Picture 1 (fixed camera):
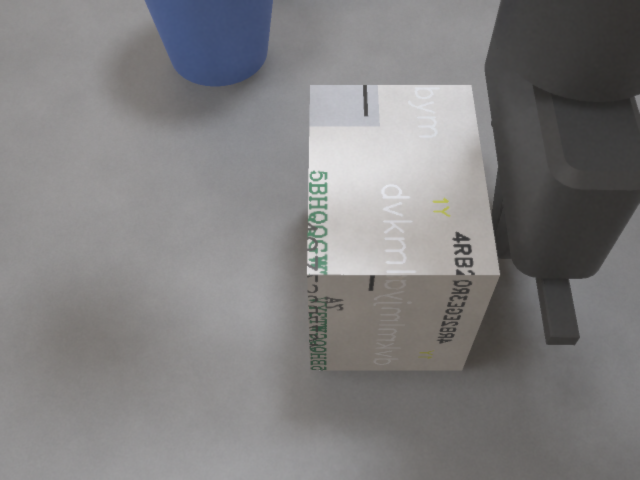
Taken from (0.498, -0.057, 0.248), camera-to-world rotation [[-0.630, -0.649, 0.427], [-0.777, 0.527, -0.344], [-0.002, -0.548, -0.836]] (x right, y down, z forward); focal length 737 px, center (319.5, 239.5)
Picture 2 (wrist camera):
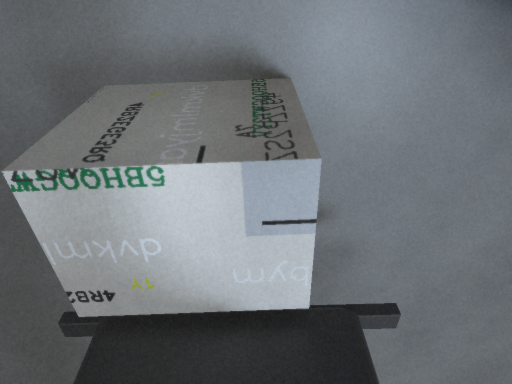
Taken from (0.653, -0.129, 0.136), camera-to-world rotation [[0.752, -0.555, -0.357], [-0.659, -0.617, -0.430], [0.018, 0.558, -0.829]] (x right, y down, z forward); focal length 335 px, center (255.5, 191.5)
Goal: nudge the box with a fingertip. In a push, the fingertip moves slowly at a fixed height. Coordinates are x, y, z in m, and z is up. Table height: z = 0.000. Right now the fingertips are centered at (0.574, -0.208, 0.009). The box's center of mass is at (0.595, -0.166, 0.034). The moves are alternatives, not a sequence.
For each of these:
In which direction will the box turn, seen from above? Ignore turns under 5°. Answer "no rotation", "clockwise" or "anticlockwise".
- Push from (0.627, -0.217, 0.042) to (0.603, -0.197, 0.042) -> clockwise
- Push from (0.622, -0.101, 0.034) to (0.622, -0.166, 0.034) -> clockwise
